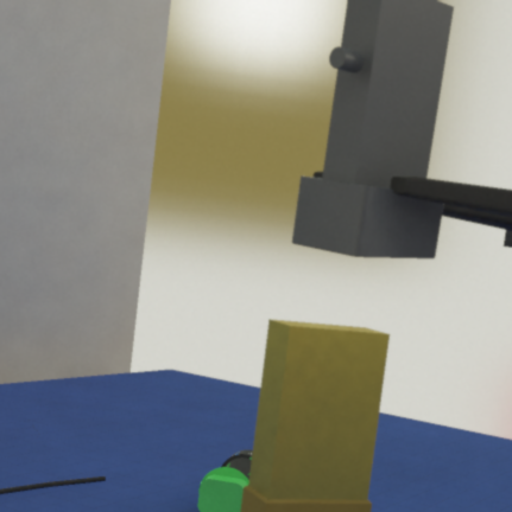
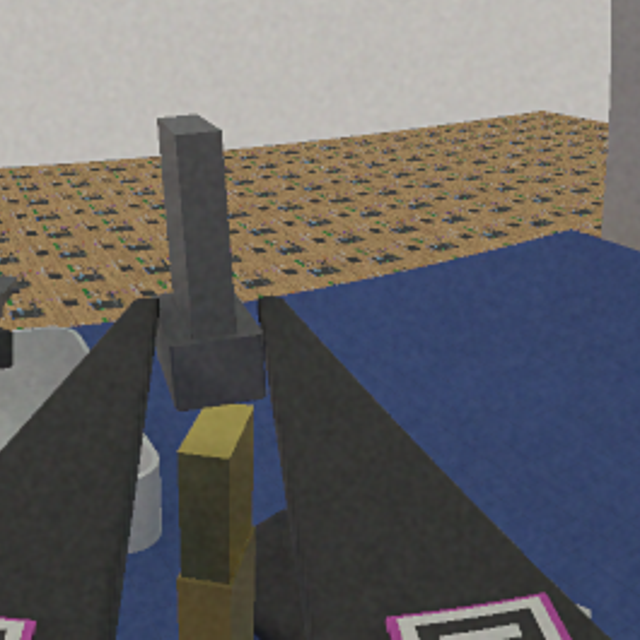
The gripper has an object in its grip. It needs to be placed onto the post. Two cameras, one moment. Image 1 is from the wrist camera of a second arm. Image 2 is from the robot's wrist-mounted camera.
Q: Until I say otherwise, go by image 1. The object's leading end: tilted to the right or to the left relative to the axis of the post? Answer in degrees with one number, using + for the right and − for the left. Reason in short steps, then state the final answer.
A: Leading end at (365, 251)
50 mm back along its center line: (400, 16)
If it were straight, that would be at (395, 19)
The difference has a component of 4.0 px to the right
At about 4.72 px/mm, that's 4.0 / 4.72 = 0.8 mm
Its top leans asin(0.8 / 50) = 1° that way, so its leading end points to the left
=> -1

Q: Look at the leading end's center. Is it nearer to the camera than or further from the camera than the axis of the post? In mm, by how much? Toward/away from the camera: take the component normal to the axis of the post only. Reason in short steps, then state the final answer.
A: Image 1: leading end at (365, 251), post at (329, 326)
Image 2: leading end at (208, 374), post at (217, 428)
Let g be the gap along the axis, d the offset away from image 1's camera, and s the offset to the right in image 1
s ≈ 5.6 mm
In image 1 it looks 17.3 mm out along the axis: 1.0 g + 0.08 d = 17.3
In image 2 it looks -1.9 mm across the axis (right is positive): 0.74 d - 0.68 s = -1.9
Solving: g = 17.1 mm, d = 2.6 mm
=> Further, 2.6 mm

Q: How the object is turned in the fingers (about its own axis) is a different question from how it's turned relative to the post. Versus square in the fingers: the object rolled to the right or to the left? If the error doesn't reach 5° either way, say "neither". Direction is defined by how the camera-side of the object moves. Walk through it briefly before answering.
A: Across its leading end, its midline runs from (333, 244) to (399, 258)
Square in the fingers, that would run from (337, 245) to (394, 258)
So it's rolled about 11° to the right
=> Right

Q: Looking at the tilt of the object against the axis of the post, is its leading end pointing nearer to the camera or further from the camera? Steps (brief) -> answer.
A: If it were straight, the object would be seen about 89° from end-on
It's seen about 85° from end-on
Its top leans 89 - 85 = 4° nearer to the camera, so its leading end points further from the camera
=> Further

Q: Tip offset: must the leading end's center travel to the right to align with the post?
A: No

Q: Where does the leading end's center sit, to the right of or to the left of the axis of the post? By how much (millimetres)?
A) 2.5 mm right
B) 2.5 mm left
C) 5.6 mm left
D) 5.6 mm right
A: D

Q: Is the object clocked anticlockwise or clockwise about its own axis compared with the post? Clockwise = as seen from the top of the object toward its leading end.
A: Anticlockwise

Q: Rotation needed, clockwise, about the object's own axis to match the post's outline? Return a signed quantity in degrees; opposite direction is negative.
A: 26

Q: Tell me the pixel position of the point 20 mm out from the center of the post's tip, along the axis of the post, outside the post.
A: (341, 235)

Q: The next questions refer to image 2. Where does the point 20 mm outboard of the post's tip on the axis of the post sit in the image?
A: (217, 351)

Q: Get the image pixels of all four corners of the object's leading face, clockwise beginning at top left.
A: (156, 353), (234, 342), (268, 398), (176, 413)

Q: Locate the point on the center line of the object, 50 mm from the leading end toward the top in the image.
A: (188, 146)

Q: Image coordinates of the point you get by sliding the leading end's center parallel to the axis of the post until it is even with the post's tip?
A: (208, 441)

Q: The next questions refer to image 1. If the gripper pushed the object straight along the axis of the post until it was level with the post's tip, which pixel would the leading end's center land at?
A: (355, 328)
